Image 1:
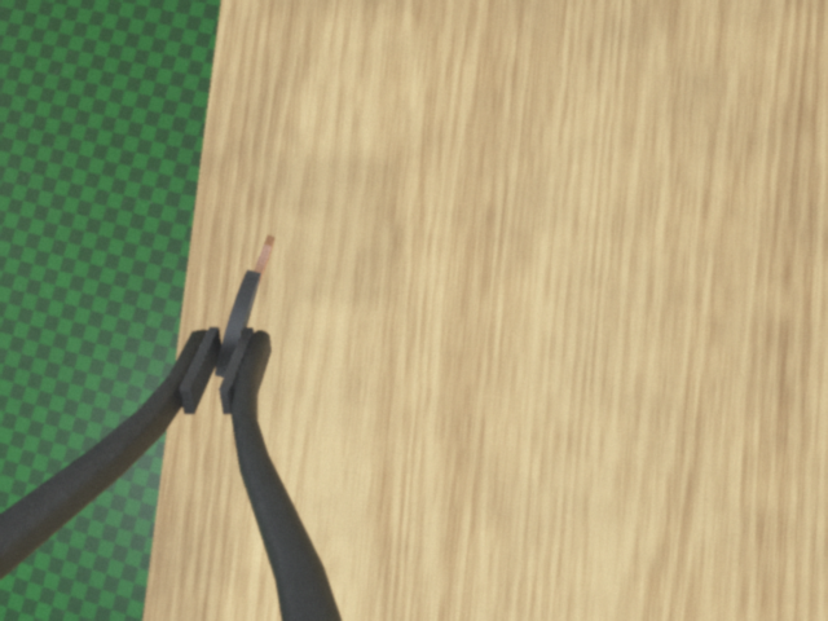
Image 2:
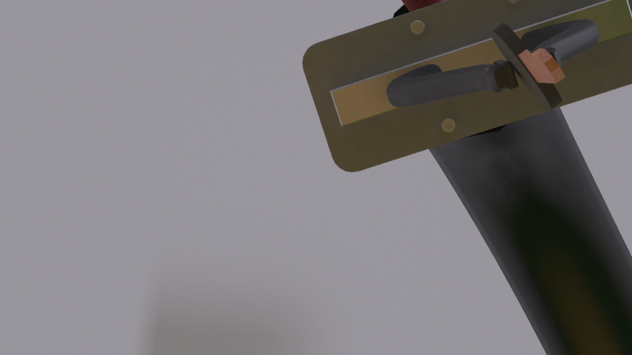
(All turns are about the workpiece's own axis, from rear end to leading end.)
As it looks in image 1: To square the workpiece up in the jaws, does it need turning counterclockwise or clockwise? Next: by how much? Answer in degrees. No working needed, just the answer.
19 degrees counterclockwise
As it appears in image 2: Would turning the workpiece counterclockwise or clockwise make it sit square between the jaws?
clockwise
